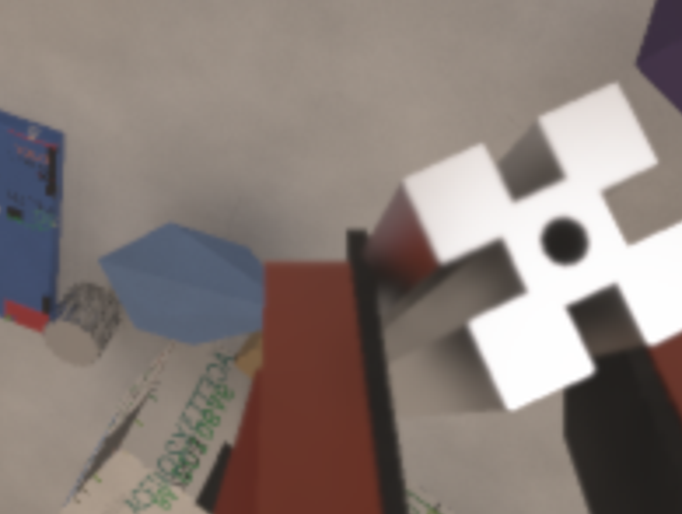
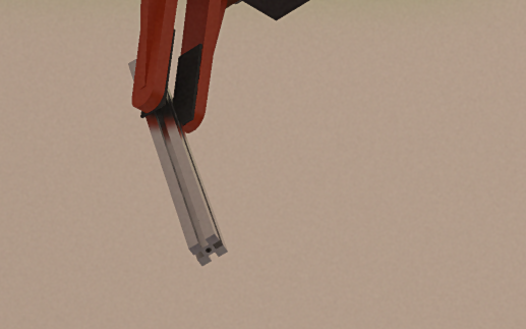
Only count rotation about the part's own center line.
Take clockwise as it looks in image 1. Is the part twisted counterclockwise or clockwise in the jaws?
counterclockwise
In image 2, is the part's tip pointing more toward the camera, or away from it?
toward
